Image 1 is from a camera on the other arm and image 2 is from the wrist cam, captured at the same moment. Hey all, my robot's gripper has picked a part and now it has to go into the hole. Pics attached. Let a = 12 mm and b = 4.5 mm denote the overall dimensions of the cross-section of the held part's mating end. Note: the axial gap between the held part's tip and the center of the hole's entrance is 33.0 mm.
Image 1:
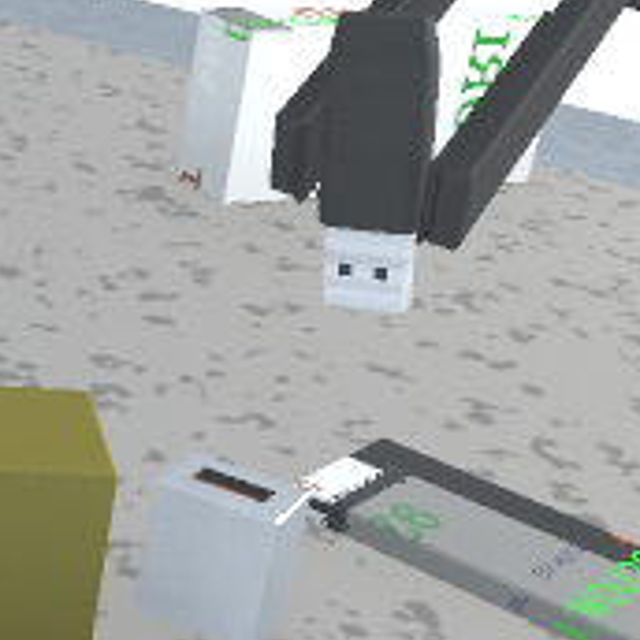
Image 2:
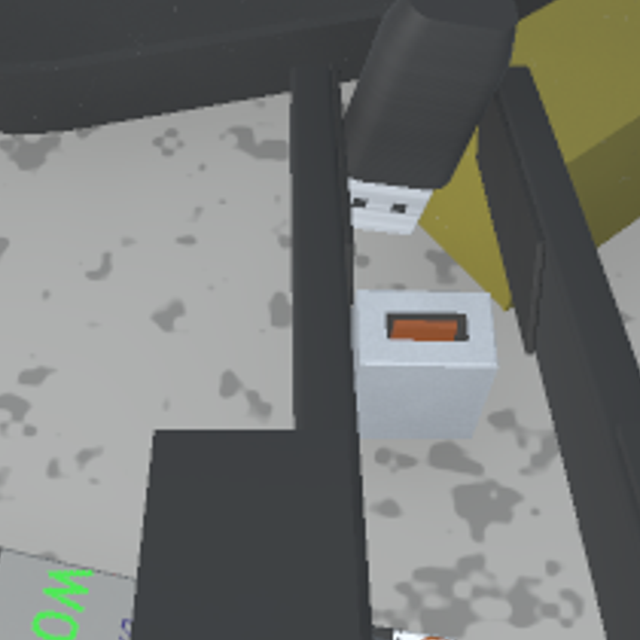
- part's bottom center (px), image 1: (365, 306)
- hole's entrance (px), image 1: (233, 484)
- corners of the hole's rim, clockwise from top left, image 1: (190, 477), (204, 466), (276, 492), (263, 503)
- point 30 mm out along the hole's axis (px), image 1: (268, 307)
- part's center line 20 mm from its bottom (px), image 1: (375, 169)
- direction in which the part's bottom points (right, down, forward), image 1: [0.03, 0.91, 0.42]
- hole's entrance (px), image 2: (427, 326)
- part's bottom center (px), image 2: (366, 217)
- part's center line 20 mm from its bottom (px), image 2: (410, 121)
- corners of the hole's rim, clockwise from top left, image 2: (385, 311), (466, 313), (469, 341), (386, 340)
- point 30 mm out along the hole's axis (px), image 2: (459, 209)
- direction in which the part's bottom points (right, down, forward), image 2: [-0.22, 0.68, 0.70]
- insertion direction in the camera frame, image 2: [-0.07, 0.70, 0.71]
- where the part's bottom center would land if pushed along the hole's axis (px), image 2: (341, 347)
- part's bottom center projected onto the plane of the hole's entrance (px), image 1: (320, 502)
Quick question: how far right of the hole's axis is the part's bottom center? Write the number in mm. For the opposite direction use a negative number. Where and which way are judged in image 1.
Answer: 13.8
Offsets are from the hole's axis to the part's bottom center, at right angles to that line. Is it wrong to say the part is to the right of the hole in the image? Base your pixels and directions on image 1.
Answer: No
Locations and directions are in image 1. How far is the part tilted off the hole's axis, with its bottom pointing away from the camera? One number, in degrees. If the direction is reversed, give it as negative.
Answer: -3
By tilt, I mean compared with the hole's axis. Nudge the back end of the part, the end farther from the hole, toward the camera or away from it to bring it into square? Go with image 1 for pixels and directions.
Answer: Toward the camera
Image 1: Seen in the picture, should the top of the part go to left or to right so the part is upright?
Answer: right
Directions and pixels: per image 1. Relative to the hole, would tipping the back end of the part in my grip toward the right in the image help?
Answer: Yes
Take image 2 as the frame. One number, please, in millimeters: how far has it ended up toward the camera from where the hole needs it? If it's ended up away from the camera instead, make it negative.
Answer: +7.1 mm
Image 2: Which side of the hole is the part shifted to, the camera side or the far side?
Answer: The camera side, 7.1 mm.
